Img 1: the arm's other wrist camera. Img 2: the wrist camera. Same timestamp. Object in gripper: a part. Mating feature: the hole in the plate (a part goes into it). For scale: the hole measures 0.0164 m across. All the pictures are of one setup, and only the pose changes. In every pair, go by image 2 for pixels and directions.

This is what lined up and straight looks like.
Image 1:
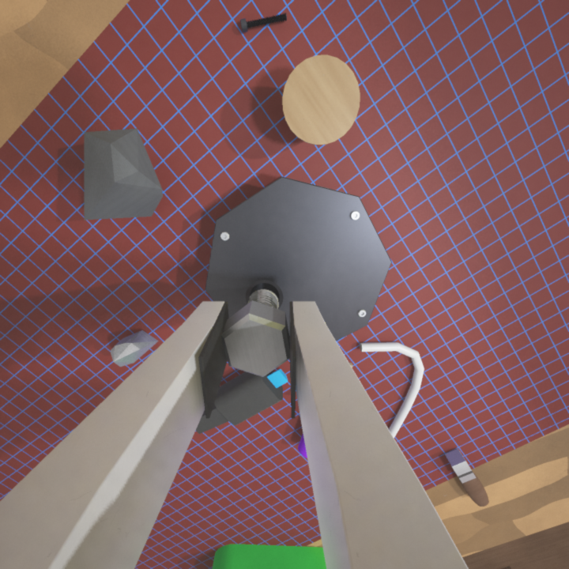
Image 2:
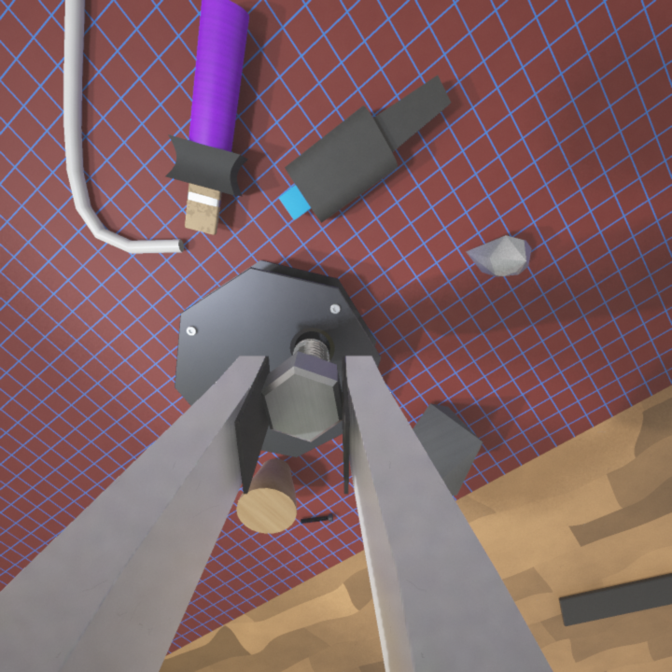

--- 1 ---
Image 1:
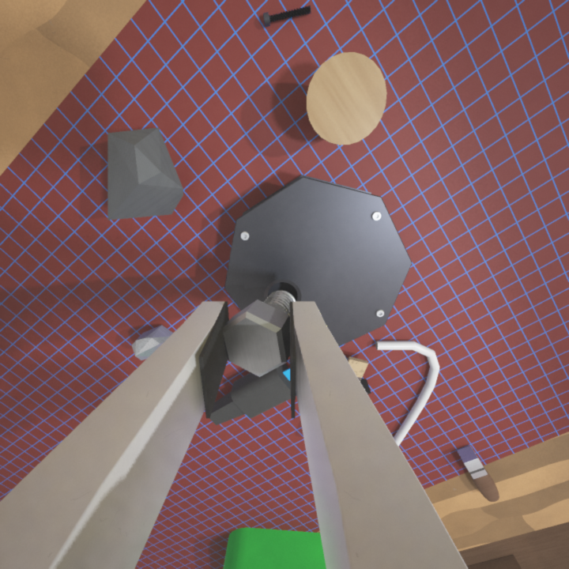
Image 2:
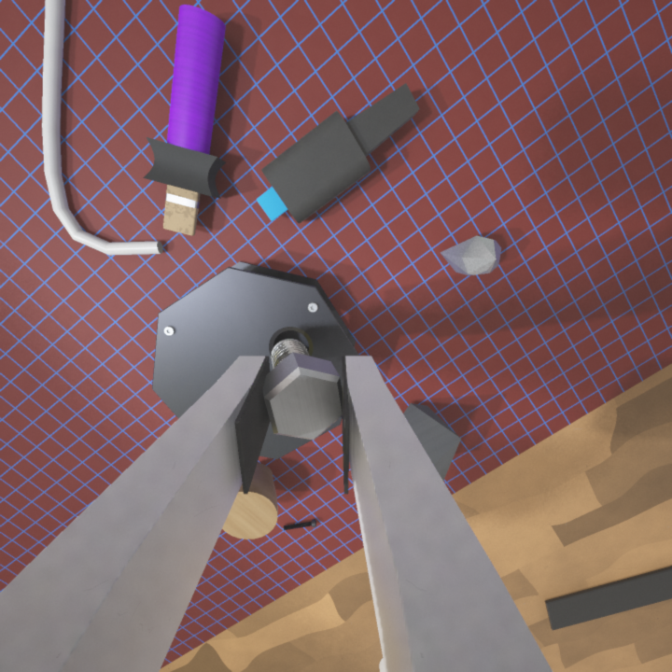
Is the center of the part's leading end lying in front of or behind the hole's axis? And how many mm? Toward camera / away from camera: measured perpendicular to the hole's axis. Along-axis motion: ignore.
0.0 mm
